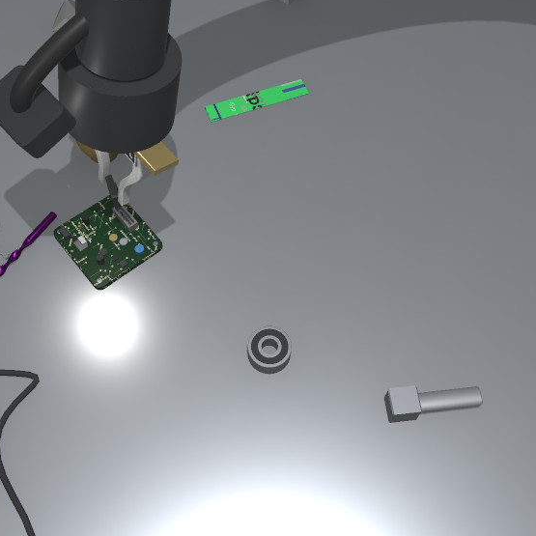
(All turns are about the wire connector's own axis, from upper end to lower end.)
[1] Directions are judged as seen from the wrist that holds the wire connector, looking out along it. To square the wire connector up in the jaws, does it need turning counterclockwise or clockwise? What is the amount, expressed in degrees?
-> counterclockwise, 19 degrees
